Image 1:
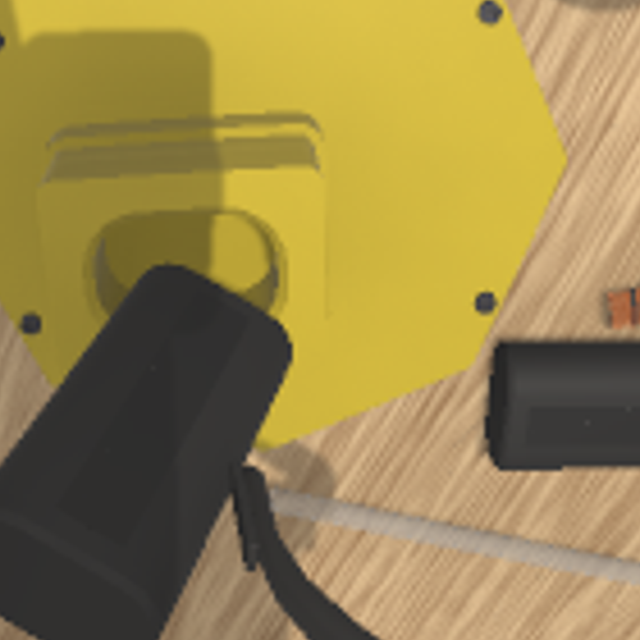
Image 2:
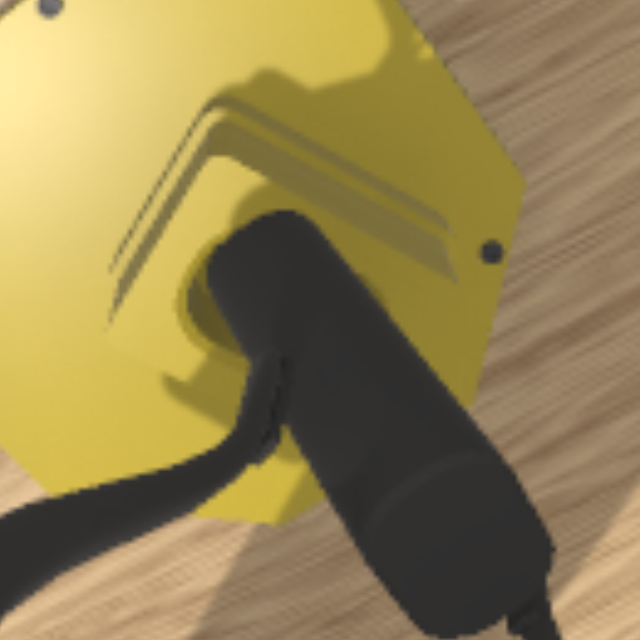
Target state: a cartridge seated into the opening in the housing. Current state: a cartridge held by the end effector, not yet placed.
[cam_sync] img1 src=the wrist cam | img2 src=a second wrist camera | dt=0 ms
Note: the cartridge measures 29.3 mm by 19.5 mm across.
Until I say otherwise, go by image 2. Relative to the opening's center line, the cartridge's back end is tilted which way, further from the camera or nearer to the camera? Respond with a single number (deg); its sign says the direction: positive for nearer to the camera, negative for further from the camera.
-5

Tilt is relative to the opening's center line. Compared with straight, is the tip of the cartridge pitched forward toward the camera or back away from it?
The tip is pitched forward toward the camera.
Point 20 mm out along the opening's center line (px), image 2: (286, 372)

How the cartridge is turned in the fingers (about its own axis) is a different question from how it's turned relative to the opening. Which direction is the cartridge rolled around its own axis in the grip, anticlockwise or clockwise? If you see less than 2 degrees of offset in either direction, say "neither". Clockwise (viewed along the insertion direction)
Clockwise
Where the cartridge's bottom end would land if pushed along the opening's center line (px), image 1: (210, 313)
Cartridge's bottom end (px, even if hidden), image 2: (284, 291)
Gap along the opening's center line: 7.2 mm

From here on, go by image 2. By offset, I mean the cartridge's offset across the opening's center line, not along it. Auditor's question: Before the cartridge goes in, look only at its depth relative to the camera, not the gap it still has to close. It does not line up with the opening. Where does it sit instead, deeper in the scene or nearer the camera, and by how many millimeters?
Nearer the camera, 7.6 mm
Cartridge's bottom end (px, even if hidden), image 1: (209, 331)
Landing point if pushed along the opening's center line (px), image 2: (283, 272)
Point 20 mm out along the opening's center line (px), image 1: (180, 329)
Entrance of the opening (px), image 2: (283, 315)
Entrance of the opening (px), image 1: (185, 279)
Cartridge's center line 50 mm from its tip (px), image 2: (410, 475)

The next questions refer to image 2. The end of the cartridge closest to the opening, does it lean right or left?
It leans left.

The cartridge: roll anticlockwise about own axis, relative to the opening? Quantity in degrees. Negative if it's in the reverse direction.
-29

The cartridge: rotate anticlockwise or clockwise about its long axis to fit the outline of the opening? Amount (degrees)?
Anticlockwise, 29 degrees
